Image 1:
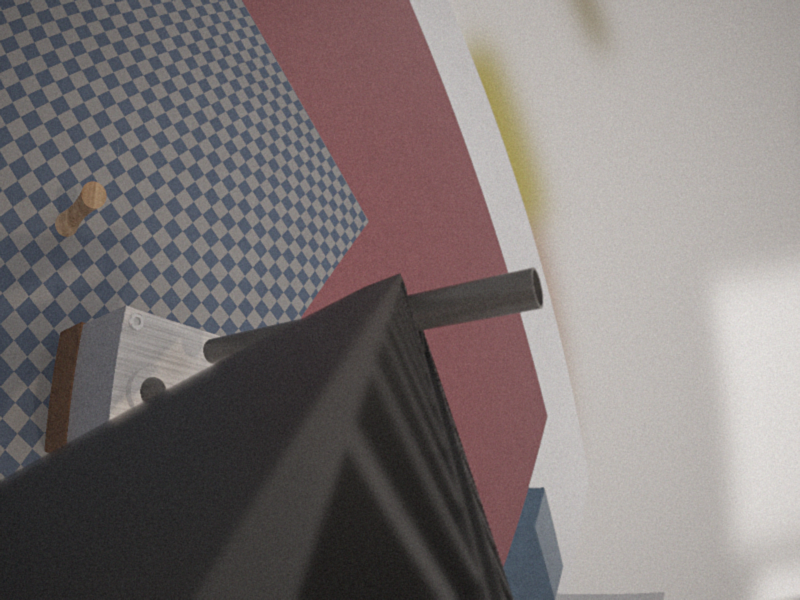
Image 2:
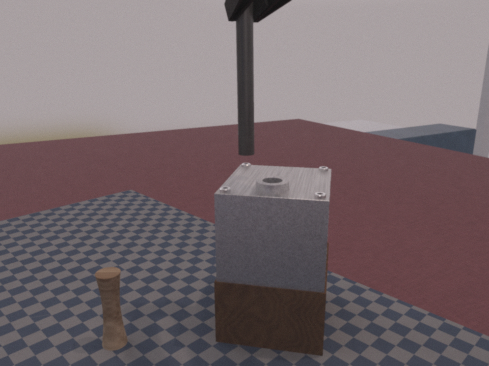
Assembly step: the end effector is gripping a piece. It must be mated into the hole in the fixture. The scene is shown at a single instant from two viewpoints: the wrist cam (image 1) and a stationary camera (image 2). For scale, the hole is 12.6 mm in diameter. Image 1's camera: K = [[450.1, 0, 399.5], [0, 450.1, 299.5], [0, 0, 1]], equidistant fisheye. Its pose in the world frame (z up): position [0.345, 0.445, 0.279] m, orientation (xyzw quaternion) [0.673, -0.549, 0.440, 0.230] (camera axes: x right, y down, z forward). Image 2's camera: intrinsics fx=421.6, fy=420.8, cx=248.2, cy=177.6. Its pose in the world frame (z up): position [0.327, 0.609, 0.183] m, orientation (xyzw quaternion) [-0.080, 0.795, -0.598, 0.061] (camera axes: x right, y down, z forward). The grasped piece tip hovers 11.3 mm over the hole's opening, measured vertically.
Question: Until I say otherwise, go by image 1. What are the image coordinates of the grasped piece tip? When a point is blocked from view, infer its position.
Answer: (213, 351)
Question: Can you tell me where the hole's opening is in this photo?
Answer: (153, 392)
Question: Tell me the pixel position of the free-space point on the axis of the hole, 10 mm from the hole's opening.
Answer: (164, 392)
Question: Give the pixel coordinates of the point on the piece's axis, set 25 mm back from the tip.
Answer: (250, 344)
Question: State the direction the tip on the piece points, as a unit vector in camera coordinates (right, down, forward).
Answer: [-0.85, 0.18, 0.50]
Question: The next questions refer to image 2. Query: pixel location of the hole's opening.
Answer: (272, 180)
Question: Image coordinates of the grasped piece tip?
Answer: (246, 154)
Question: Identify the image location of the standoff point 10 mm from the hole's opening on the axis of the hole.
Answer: (272, 164)
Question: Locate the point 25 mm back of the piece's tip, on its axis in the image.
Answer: (245, 116)
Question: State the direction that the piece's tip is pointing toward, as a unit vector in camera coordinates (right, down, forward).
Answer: [0.01, 0.96, 0.27]
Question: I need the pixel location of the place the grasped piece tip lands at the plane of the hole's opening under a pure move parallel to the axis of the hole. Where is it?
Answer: (246, 170)
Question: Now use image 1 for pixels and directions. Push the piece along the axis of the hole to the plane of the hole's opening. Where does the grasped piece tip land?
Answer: (199, 353)
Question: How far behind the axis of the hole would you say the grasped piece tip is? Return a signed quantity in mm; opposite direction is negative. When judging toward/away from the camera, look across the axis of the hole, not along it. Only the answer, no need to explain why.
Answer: 25.1
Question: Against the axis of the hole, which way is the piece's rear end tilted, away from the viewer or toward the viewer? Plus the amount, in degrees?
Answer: away, 0.7 deg
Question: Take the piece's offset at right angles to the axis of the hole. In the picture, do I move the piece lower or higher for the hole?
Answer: Move it lower in the picture.
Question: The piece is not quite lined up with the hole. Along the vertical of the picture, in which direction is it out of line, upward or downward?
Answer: Upward
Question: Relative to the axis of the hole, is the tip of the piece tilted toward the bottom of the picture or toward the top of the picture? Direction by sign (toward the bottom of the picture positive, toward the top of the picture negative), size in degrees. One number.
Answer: 0.6
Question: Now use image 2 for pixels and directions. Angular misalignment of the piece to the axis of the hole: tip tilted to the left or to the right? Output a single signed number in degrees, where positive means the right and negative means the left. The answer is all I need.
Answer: 0.7
